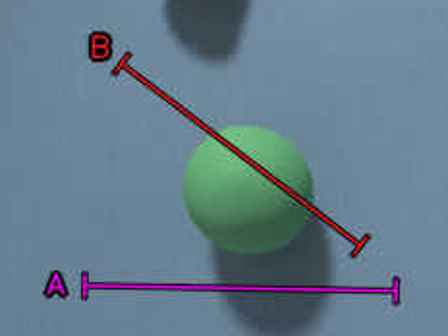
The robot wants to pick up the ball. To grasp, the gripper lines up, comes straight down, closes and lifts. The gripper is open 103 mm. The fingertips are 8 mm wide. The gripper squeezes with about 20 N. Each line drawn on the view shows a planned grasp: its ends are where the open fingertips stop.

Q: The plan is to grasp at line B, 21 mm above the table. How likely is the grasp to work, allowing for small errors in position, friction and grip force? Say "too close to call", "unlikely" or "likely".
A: likely
